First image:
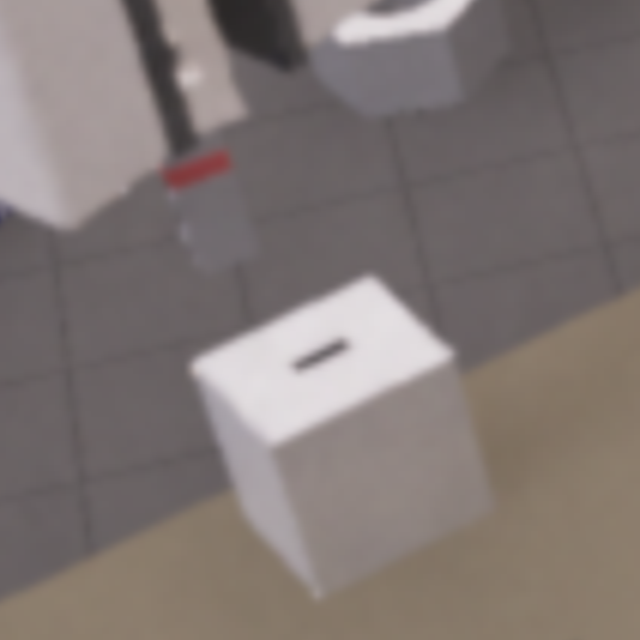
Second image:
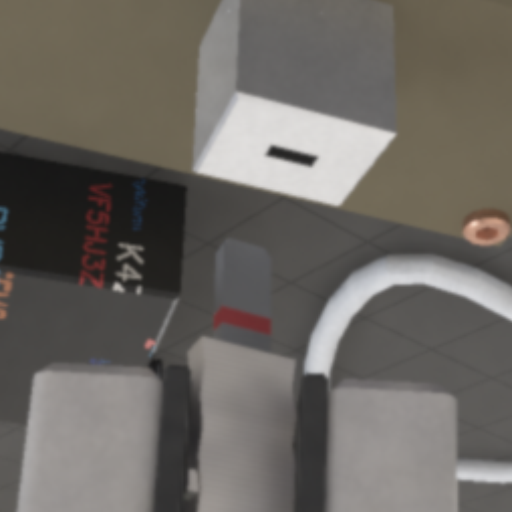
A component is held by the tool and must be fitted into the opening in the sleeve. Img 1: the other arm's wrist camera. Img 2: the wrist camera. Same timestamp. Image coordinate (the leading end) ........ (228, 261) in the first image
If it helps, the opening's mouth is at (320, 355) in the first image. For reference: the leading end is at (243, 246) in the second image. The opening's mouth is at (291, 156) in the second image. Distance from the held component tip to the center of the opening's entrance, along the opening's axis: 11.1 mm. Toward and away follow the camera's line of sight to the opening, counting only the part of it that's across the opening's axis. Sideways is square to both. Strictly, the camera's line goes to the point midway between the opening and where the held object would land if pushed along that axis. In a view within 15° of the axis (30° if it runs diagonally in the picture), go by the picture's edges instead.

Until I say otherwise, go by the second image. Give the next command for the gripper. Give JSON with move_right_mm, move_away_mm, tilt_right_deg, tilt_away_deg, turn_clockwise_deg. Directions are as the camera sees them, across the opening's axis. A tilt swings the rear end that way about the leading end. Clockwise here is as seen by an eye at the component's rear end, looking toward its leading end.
{"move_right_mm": 4.3, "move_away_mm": 1.5, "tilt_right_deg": -1, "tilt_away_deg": 3, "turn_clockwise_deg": -7}
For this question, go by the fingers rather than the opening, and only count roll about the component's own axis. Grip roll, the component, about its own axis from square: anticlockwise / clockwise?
clockwise
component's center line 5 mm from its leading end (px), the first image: (208, 203)
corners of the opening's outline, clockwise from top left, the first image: (286, 363), (343, 336), (354, 347), (297, 375)
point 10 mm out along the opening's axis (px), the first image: (286, 247)
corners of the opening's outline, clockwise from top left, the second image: (271, 144), (319, 156), (311, 167), (264, 155)
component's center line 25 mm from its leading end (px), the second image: (240, 504)
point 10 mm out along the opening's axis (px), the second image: (290, 246)
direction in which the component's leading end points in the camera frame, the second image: [0.00, -0.89, 0.45]
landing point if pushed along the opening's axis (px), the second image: (247, 145)
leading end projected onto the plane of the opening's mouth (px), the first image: (268, 381)
